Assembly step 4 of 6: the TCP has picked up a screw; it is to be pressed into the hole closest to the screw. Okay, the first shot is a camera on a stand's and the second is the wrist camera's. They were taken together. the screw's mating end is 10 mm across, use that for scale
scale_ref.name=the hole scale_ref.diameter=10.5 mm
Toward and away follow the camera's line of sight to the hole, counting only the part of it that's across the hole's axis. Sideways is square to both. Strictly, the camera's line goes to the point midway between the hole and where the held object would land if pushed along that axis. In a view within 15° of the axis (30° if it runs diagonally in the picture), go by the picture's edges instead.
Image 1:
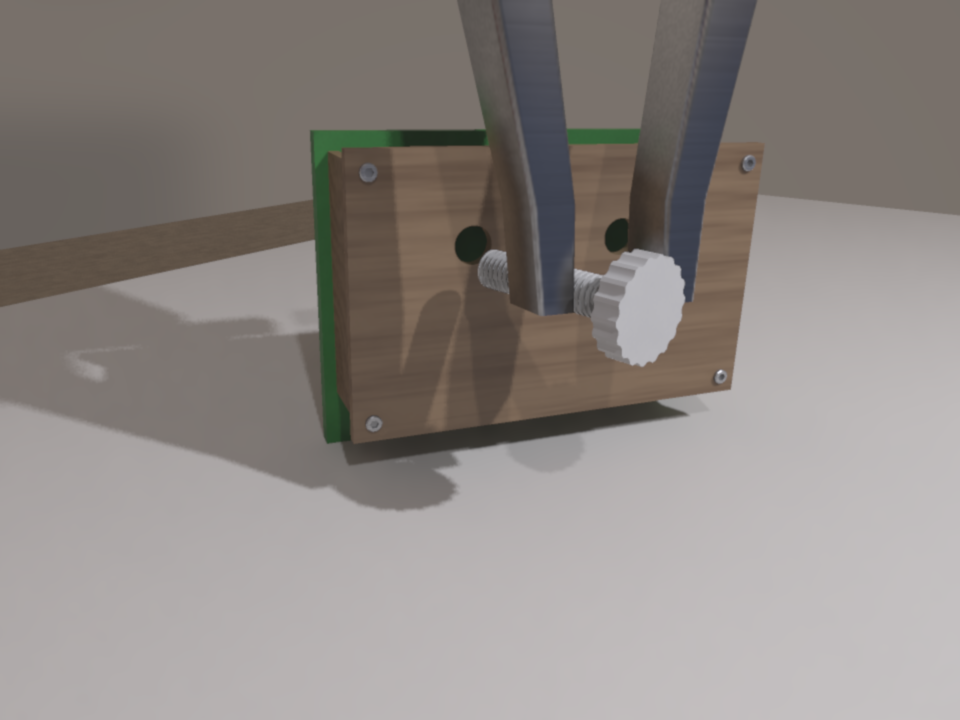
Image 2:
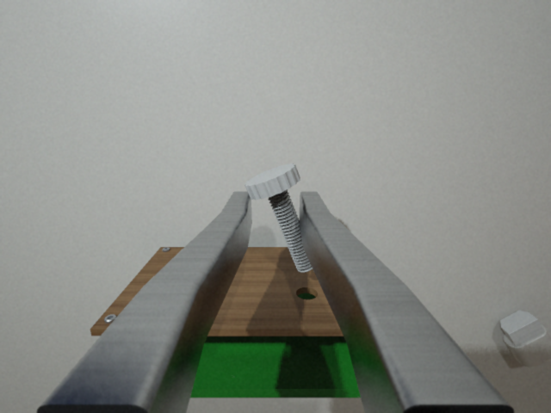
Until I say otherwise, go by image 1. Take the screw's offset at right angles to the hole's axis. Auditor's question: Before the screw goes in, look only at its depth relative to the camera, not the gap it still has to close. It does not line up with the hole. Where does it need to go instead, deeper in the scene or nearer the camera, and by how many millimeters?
Nearer the camera, 1.8 mm

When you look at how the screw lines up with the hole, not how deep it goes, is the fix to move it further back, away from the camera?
No

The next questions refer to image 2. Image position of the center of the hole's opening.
(306, 293)

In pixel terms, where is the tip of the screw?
(306, 266)

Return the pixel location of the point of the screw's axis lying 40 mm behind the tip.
(276, 192)

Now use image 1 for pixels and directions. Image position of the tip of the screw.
(491, 268)

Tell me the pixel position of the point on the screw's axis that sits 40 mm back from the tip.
(618, 302)

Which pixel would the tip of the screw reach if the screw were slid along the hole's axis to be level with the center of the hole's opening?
(473, 257)

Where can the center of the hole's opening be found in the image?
(473, 245)

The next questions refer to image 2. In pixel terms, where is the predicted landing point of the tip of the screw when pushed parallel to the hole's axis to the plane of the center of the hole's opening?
(306, 289)

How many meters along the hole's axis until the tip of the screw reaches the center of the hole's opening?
0.0126 m

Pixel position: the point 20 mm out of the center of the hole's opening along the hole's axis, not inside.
(308, 256)

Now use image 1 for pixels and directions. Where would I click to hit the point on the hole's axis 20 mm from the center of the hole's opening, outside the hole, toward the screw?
(503, 262)

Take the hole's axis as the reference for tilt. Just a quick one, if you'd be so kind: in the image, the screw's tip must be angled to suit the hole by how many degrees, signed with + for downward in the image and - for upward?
-11.0°

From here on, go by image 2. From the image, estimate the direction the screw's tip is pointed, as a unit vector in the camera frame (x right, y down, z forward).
[0.36, 0.89, 0.28]

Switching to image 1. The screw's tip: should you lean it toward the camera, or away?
away

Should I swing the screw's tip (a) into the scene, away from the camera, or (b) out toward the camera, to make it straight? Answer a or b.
a

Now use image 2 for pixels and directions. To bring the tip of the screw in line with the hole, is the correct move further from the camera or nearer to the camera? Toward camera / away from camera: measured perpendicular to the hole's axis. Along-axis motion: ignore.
nearer

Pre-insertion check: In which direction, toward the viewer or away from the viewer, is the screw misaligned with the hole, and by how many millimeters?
Away from the viewer, 3.3 mm
